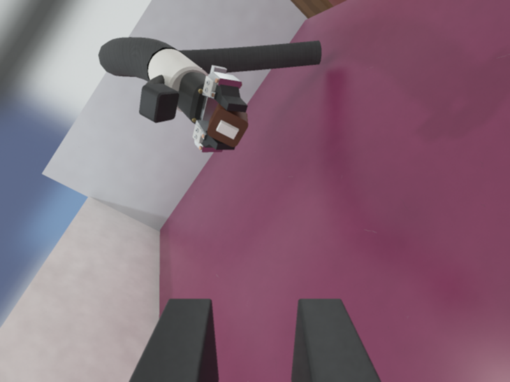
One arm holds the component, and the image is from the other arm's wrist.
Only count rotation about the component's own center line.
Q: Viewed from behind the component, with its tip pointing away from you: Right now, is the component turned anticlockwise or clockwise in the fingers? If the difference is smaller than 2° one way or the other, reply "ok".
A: Anticlockwise
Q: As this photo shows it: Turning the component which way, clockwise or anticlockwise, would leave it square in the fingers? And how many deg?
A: Anticlockwise, 12°
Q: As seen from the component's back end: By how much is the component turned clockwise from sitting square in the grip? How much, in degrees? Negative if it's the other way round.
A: -12
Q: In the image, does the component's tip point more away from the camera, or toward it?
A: Toward
